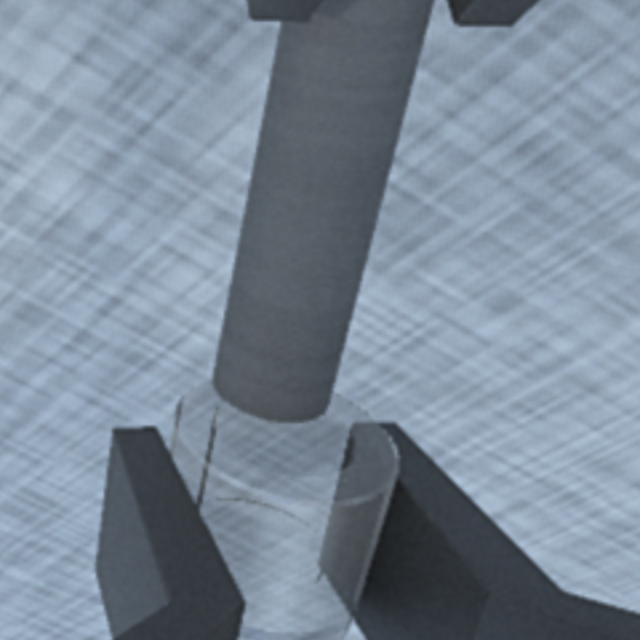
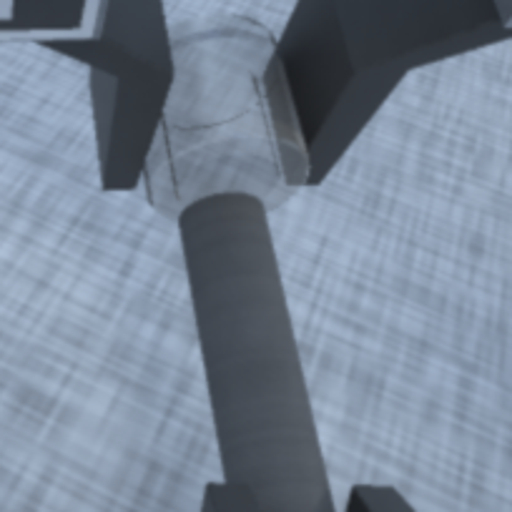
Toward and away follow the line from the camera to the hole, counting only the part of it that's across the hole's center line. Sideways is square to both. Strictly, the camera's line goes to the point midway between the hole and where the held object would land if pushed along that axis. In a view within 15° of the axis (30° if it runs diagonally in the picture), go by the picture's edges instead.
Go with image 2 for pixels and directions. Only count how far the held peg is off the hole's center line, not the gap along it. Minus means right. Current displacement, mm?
1.7 mm
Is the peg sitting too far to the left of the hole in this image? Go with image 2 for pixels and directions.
Yes
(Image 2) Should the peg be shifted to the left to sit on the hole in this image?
No
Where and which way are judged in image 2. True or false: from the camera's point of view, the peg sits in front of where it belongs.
False
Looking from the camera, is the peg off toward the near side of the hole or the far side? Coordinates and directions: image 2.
Far side
